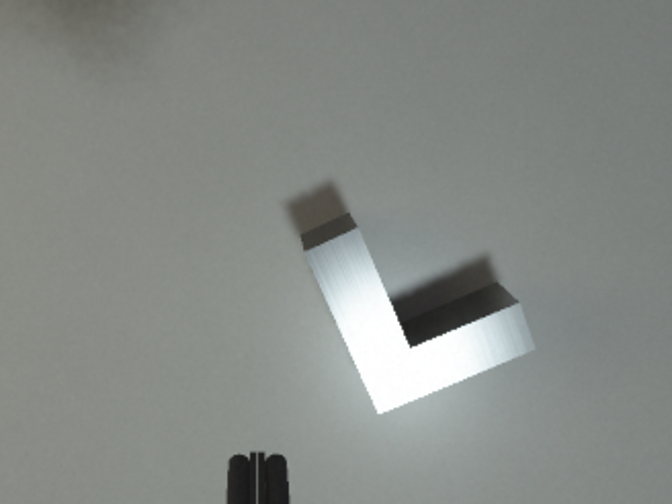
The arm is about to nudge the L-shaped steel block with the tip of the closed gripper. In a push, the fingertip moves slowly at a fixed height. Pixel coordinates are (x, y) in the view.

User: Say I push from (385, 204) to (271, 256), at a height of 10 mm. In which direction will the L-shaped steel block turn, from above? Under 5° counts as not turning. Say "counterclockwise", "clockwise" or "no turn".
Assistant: counterclockwise
